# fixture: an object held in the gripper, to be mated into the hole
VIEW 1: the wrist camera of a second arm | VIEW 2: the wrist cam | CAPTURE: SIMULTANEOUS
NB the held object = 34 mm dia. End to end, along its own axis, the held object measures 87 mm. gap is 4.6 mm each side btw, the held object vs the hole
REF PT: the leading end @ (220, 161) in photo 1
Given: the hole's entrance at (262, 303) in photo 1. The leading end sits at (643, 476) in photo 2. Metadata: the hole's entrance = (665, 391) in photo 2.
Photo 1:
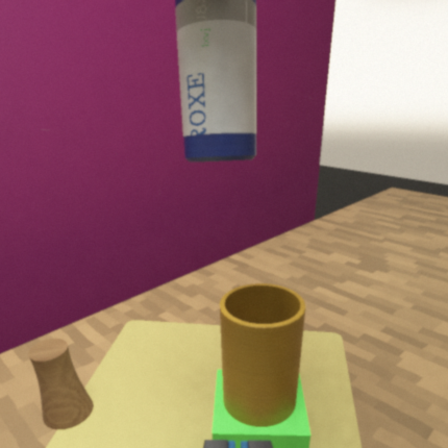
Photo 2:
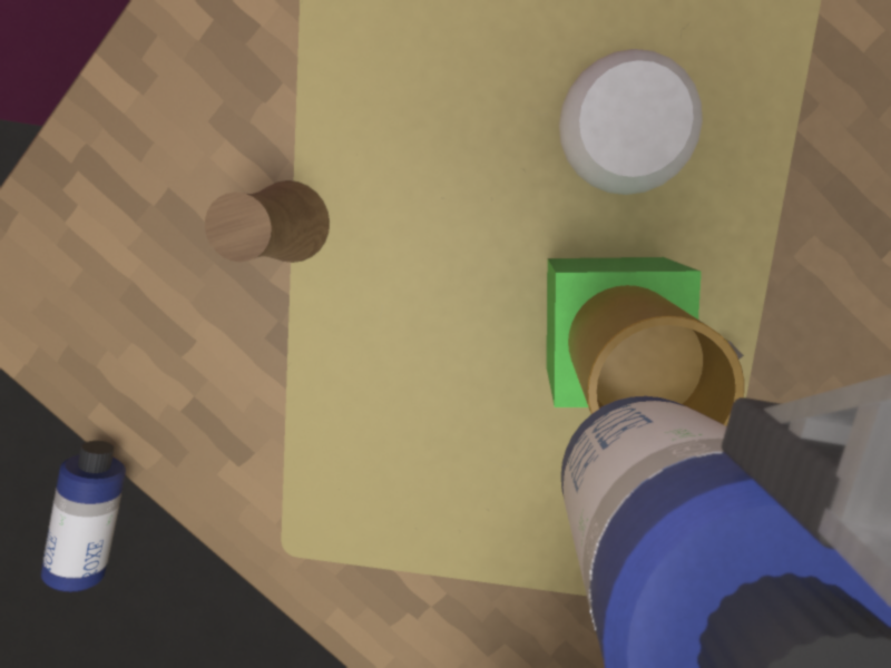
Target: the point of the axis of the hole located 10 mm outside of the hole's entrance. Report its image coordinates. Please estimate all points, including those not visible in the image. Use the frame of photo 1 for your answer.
(262, 287)

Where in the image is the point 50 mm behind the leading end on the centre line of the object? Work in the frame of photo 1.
(216, 37)

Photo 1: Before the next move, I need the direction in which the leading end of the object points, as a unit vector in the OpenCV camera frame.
[0.04, 0.93, 0.37]

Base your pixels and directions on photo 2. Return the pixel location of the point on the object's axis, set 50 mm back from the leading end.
(713, 565)

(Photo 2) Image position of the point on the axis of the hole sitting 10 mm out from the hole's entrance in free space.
(672, 400)

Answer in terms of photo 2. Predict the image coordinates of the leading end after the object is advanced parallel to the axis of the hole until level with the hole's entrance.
(596, 377)

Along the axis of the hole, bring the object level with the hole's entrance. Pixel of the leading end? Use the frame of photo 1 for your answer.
(224, 299)

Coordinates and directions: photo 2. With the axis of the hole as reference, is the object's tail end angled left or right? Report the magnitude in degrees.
left, 1°

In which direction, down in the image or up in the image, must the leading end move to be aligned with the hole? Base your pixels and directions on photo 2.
down

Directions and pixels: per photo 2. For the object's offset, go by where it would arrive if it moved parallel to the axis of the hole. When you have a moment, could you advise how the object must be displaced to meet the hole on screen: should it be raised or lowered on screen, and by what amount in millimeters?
Lowered, 4 mm

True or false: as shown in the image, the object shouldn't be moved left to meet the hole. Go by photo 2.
True

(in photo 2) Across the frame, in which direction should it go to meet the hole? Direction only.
right

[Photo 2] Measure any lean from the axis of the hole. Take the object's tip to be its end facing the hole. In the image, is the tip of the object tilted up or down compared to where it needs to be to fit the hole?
down

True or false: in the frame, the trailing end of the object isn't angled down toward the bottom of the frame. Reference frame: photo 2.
True
